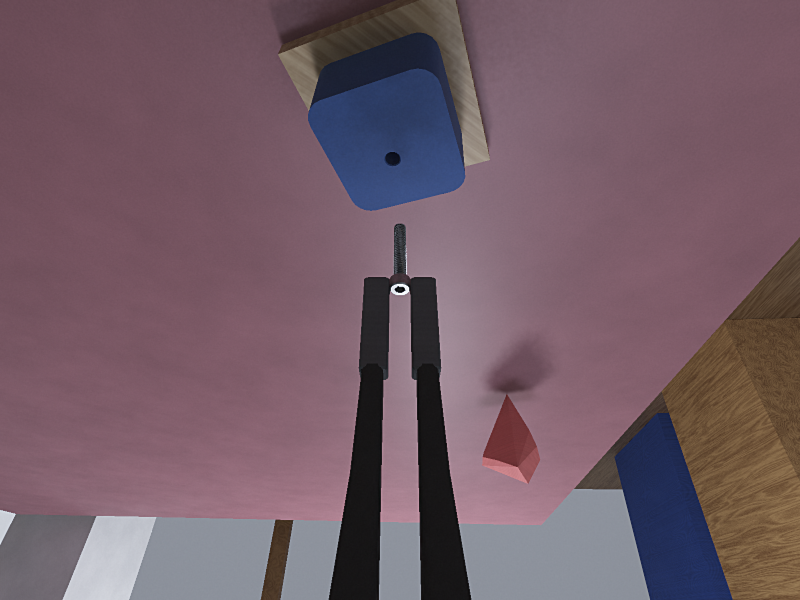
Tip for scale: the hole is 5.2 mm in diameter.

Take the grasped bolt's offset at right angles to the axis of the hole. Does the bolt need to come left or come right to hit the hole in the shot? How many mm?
Left, 3.9 mm
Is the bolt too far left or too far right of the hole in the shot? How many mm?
Right, 3.9 mm
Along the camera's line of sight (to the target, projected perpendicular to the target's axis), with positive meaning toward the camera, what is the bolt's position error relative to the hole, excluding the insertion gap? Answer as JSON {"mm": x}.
{"mm": -9.3}
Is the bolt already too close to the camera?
No
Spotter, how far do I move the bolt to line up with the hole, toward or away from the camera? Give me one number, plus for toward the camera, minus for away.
+9.3 mm
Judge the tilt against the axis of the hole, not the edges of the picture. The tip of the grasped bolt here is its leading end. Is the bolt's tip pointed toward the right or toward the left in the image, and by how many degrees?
Toward the left, 2.0°
